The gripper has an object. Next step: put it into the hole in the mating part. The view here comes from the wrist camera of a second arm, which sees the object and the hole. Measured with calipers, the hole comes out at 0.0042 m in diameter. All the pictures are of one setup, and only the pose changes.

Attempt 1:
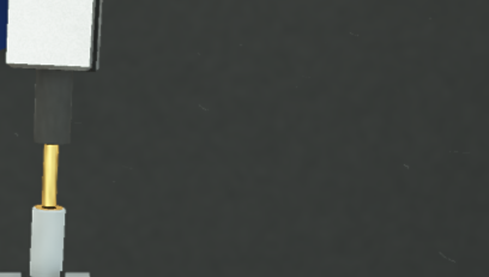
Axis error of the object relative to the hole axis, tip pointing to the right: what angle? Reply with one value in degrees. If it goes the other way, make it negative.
0
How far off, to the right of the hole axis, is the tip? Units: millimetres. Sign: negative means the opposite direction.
-0.1
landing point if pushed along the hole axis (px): [48, 207]
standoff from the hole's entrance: 0.2 mm

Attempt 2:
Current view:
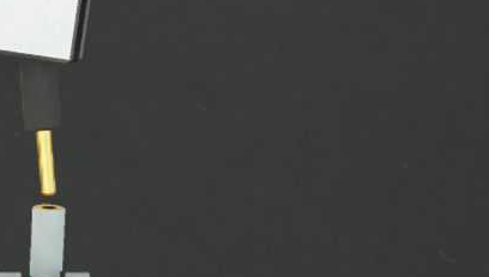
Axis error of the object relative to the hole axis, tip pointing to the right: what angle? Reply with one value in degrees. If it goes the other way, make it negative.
+8
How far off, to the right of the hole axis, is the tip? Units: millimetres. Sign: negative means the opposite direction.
-0.2
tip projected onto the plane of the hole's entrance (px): [48, 208]
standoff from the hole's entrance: 4.0 mm

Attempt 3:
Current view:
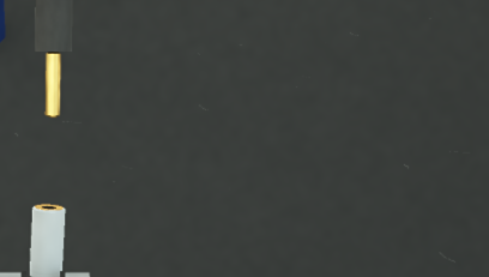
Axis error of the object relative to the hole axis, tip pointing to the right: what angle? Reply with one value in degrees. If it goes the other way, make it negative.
+2
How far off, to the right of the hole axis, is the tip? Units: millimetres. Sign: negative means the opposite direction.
-0.3
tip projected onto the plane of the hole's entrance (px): [48, 205]
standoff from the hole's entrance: 24.9 mm

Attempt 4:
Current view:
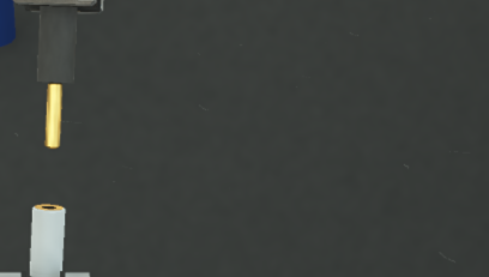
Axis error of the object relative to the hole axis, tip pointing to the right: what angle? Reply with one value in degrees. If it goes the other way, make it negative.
0
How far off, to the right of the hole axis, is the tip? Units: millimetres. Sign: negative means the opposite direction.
+0.1
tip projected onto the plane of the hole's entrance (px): [49, 207]
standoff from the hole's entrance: 16.6 mm

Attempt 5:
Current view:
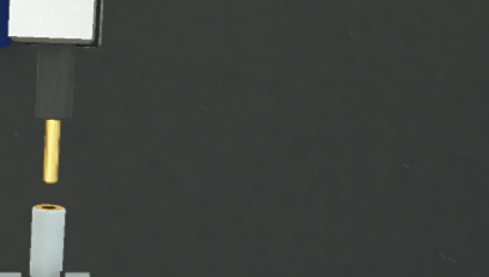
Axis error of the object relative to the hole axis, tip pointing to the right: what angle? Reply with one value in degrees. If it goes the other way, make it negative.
0
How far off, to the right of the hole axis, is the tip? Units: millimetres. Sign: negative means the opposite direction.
0.0
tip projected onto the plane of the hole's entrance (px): [49, 207]
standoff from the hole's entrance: 7.0 mm

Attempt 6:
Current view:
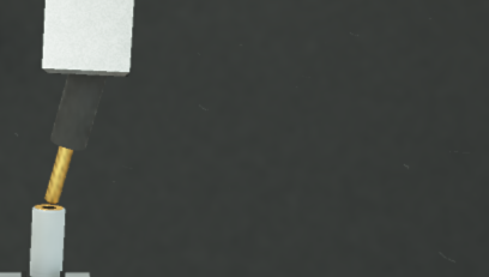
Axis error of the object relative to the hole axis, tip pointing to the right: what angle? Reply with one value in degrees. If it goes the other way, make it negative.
-12
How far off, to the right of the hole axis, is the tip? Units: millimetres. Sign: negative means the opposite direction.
+0.5
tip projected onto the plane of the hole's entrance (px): [51, 204]
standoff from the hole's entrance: 0.9 mm

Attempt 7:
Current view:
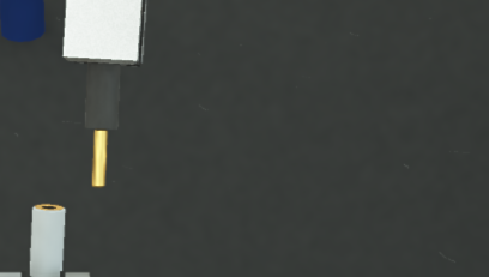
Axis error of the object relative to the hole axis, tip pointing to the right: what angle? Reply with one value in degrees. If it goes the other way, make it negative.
0
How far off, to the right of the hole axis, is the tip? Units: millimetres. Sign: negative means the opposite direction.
+14.0
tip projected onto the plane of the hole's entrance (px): [97, 196]
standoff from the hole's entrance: 3.0 mm

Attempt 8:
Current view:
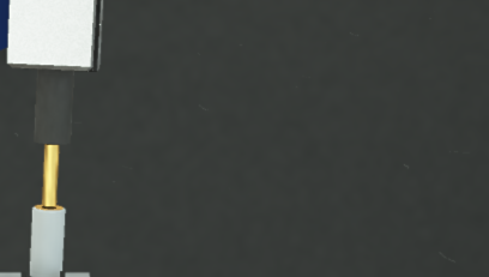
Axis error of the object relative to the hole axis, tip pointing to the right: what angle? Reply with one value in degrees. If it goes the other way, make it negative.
0
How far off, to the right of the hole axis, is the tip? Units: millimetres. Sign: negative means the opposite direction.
0.0
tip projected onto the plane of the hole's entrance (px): [49, 207]
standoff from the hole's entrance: 0.2 mm
